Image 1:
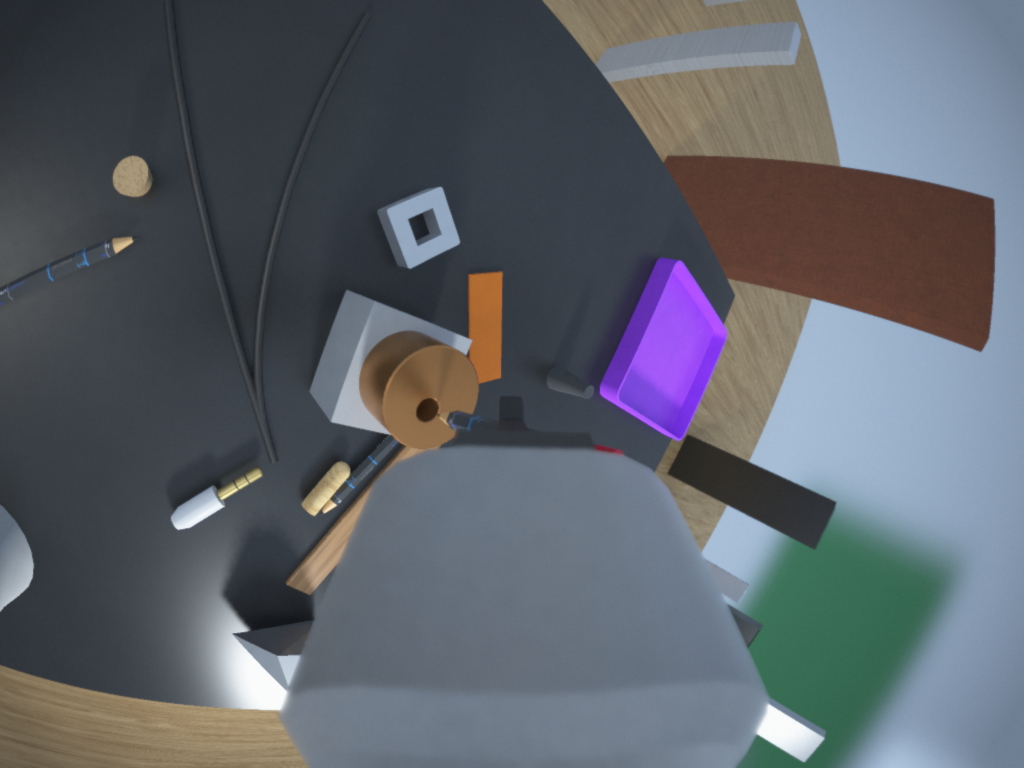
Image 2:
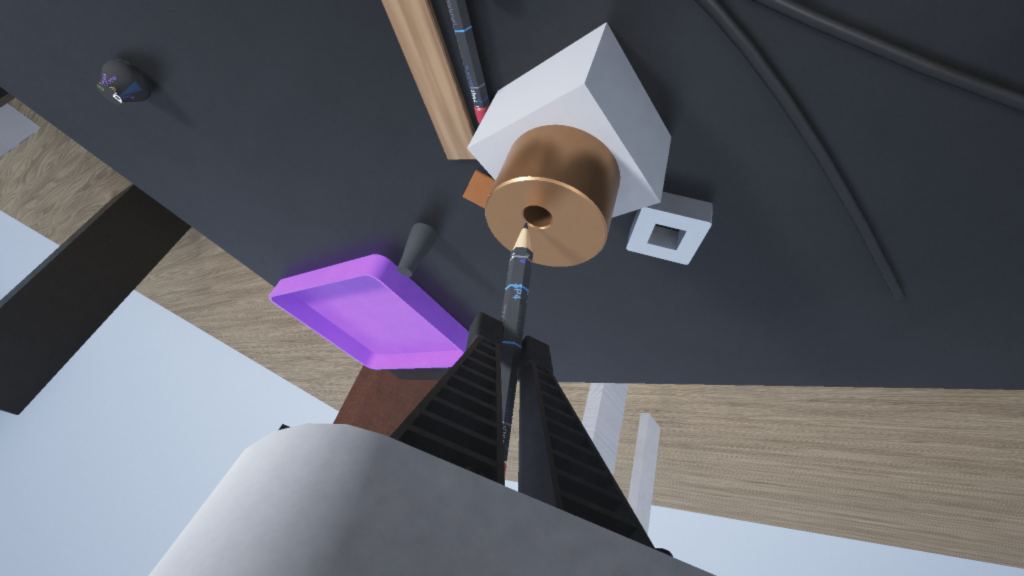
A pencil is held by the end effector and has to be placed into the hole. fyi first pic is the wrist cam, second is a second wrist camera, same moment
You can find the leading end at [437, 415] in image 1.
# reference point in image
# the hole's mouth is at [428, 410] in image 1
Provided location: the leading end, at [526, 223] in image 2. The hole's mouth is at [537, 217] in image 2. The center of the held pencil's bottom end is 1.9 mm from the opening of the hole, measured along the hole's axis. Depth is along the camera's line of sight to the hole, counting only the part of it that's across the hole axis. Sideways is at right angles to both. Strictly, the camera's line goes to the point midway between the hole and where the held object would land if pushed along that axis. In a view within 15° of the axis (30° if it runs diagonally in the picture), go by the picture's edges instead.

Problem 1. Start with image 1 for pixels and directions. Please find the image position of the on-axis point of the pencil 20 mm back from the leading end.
[464, 422]
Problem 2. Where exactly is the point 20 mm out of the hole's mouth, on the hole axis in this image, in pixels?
[451, 427]
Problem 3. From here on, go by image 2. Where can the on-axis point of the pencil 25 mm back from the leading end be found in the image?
[518, 281]
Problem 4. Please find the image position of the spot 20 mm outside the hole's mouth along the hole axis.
[522, 257]
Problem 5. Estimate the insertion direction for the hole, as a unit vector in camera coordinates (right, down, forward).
[0.29, -0.79, 0.54]
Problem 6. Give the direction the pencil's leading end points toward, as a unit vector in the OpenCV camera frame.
[0.13, -0.89, 0.43]
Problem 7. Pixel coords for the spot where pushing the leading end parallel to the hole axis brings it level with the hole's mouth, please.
[527, 219]
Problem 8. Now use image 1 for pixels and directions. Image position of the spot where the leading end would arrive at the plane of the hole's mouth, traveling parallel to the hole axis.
[435, 413]
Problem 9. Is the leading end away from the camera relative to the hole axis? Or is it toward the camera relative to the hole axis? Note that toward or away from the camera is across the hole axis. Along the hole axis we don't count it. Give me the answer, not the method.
Away
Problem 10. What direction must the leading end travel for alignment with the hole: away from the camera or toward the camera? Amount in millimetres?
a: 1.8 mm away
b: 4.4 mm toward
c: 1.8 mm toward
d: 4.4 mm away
b
